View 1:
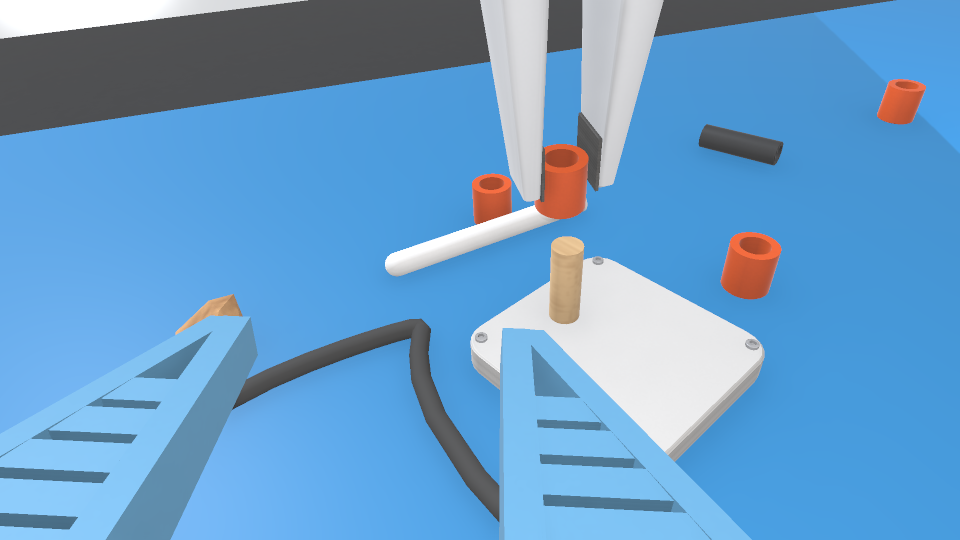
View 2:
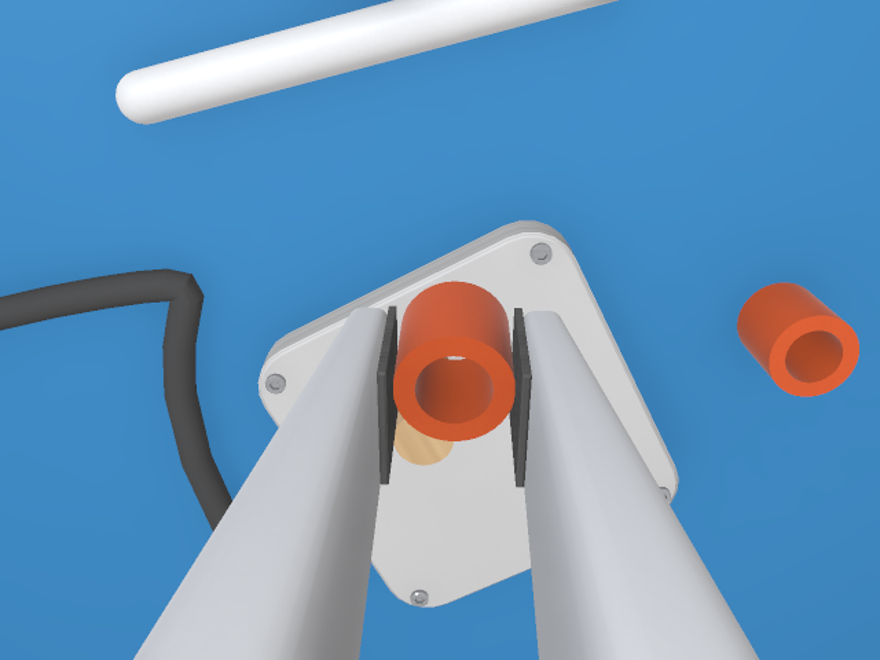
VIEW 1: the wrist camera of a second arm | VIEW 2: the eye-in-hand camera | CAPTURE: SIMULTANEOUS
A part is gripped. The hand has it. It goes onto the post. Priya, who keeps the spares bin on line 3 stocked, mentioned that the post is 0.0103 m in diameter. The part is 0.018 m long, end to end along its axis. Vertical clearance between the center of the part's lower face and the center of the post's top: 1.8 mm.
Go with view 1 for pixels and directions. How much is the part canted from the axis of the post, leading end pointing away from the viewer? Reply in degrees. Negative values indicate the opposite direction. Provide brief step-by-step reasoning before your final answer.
If it were straight, the part would be seen about 58° from end-on
It's seen about 53° from end-on
Its rear end leans 58 - 53 = 5° toward the viewer, so its leading end points away from the viewer
Final answer: 5
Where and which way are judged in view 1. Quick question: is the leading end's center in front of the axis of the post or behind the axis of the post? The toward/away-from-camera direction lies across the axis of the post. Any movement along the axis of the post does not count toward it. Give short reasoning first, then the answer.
View 1: leading end at (559, 204), post at (567, 245)
View 2: leading end at (455, 329), post at (423, 439)
Let g be the gap along the axis, d the offset away from view 1's camera, and s the offset to the right in view 1
s ≈ -3.1 mm
In view 1 it looks 14.0 mm out along the axis: 0.81 g + 0.58 d + 0.01 s = 14.0
In view 2 it looks -17.4 mm out along the axis: 0.51 g - 0.8 d + 0.31 s = -17.4
Solving: g = 1.8 mm, d = 21.7 mm
Final answer: behind
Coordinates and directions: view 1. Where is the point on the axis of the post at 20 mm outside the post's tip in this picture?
(570, 190)
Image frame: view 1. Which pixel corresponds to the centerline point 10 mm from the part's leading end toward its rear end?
(560, 179)
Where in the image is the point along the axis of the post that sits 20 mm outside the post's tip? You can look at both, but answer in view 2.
(423, 508)
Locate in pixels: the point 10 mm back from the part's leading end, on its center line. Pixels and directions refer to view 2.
(454, 360)
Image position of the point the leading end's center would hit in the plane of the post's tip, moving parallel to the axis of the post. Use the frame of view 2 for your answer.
(454, 325)
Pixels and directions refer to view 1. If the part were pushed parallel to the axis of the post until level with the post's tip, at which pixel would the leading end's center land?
(559, 208)
